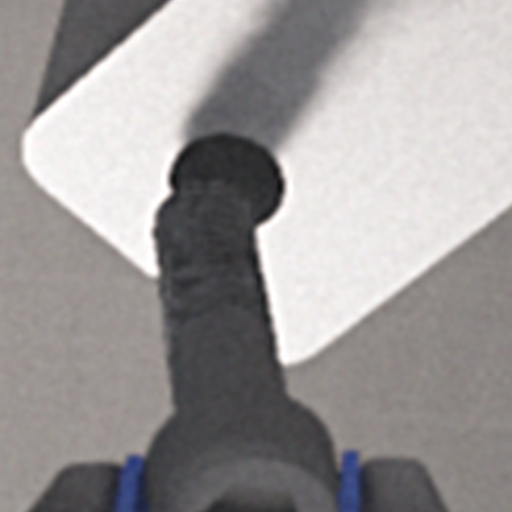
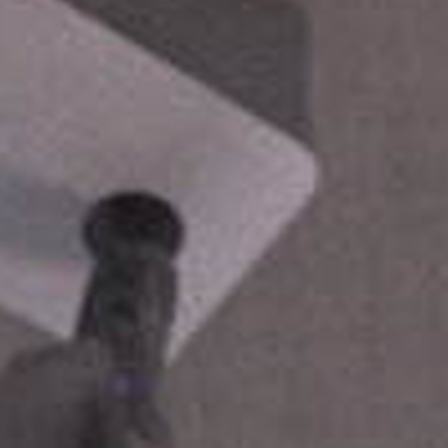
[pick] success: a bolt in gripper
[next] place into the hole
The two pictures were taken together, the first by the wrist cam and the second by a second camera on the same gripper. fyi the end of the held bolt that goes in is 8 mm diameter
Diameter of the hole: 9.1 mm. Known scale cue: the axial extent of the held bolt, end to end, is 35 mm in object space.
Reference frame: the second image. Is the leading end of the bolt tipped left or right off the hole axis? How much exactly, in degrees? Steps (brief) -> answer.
Leading end at [135, 280]
10 mm back along its center line: [122, 334]
If it were straight, that would be at [128, 351]
The difference has a component of 7.7 px left
At about 12.26 px/mm, that's 7.7 / 12.26 = 0.6 mm
Its tail end leans asin(0.6 / 10) = 3° that way, so its leading end points right
So: 3 degrees right

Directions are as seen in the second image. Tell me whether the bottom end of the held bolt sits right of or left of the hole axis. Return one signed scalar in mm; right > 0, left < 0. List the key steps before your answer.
Leading end at [135, 280], hole at [133, 233]
Gap along the axis ≈ 5.2 mm
Pushed straight in, it lands at [138, 246]
Its miss has a component of 6.7 px right
Scale that way ≈ 11.4 px/mm
Offset = 6.7 / 11.4 = 0.6 mm
So: 0.6

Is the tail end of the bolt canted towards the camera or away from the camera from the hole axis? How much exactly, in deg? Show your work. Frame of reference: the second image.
If it were straight, the bolt would be seen about 35° from end-on
It's seen about 27° from end-on
Its tail end leans 35 - 27 = 8° towards the camera, so its leading end points away from the camera
So: 8 degrees towards

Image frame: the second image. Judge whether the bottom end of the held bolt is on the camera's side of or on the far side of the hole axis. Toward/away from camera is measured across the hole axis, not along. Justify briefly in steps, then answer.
The second image: leading end at [135, 280], hole at [133, 233]
The first image: leading end at [203, 223], hole at [227, 184]
Let g be the gap along the axis, d the offset away from the second image's camera, and s the offset to the right in the second image
s ≈ 0.6 mm
In the second image it looks 4.0 mm out along the axis: 0.56 g + 0.83 d = 4.0
In the first image it looks -1.4 mm across the axis (right is positive): -0.99 d - 0.16 s = -1.4
Solving: g = 5.2 mm, d = 1.3 mm
So: Far side
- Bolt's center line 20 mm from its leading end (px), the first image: [228, 383]
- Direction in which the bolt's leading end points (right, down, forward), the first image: [-0.18, -0.65, 0.74]
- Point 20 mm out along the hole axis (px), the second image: [118, 374]
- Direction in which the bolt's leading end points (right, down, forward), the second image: [0.03, -0.53, 0.85]
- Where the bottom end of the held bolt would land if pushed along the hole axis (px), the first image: [208, 185]
